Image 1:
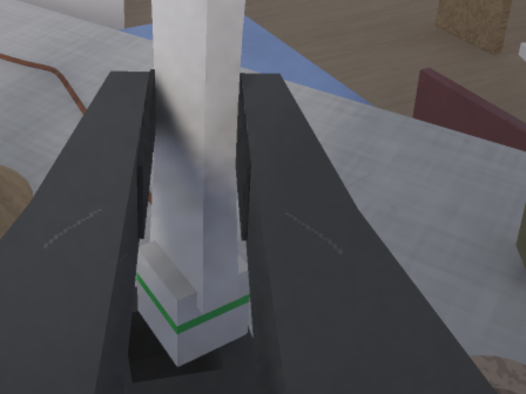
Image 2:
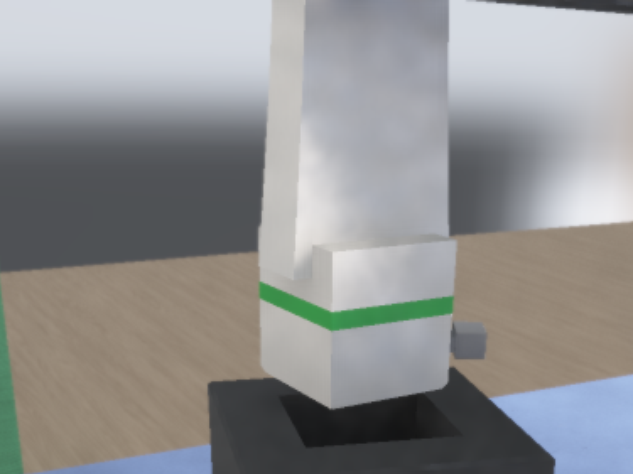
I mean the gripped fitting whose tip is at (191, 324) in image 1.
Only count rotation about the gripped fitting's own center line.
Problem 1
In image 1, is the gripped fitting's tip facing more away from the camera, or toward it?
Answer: Away

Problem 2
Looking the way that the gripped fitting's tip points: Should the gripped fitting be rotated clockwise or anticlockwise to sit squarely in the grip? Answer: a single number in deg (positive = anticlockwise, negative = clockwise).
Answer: -31
